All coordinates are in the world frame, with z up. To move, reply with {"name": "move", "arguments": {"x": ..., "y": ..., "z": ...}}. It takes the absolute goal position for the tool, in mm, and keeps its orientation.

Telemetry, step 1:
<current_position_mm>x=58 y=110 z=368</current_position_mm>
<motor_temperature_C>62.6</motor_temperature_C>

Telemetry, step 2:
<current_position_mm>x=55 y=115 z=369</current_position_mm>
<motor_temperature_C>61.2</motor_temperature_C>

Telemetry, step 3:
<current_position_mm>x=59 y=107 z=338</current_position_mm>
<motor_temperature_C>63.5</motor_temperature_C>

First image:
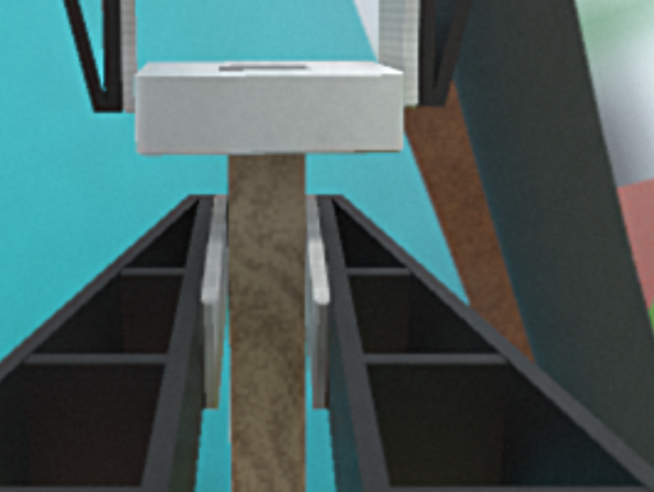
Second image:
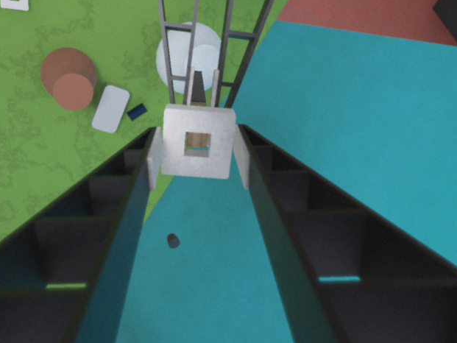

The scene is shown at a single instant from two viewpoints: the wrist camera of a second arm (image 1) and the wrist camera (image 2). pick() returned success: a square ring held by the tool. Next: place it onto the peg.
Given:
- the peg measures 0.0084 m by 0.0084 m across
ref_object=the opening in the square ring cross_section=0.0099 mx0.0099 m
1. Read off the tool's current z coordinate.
338 mm
